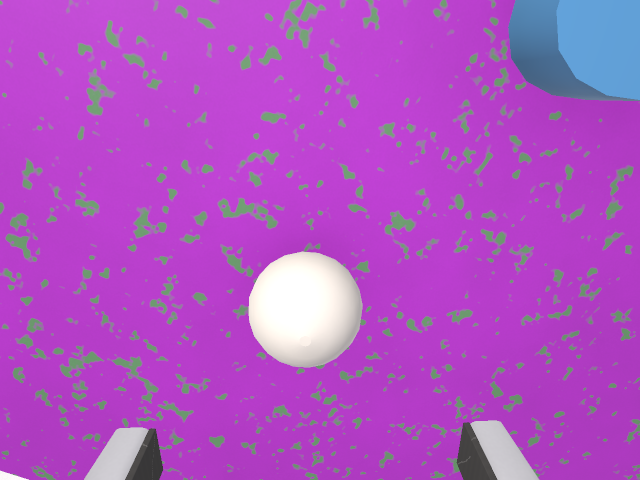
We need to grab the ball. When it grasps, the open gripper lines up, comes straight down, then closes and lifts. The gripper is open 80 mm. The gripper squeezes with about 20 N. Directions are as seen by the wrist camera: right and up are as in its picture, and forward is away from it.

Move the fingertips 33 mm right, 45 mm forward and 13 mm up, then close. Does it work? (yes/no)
no

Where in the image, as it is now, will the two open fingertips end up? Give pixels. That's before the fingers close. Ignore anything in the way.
[295, 350] and [503, 347]
